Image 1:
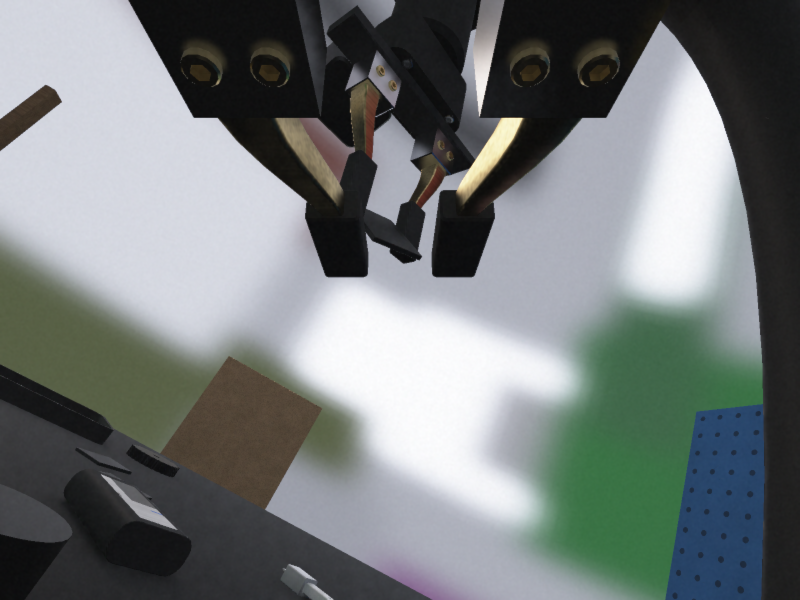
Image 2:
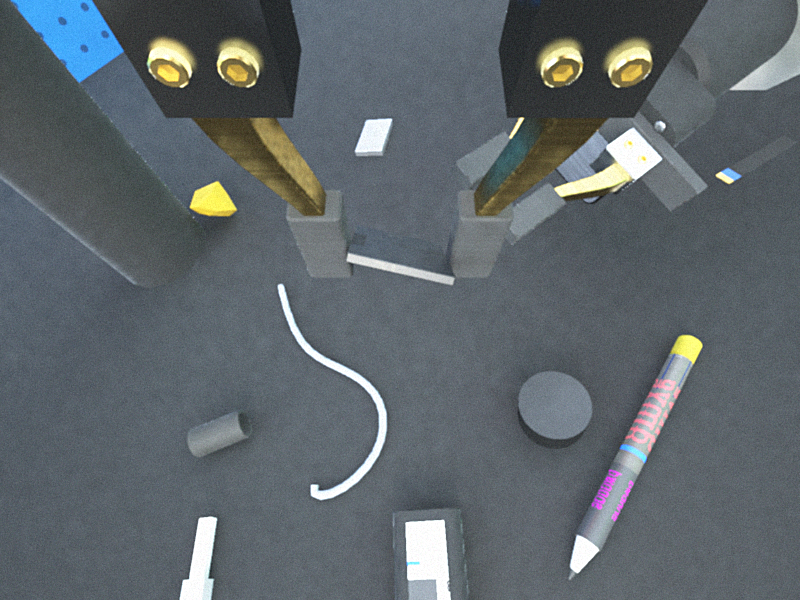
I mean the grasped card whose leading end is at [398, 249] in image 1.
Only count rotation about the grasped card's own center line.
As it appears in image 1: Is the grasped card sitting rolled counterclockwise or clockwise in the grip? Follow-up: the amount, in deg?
13.6° counterclockwise
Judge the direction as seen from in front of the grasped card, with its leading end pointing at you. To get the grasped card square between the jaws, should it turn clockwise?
Yes
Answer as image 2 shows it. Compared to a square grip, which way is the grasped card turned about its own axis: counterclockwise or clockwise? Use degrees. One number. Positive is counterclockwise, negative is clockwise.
-13.6
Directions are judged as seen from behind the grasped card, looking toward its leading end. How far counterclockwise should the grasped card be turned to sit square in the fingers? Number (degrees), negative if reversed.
13.6
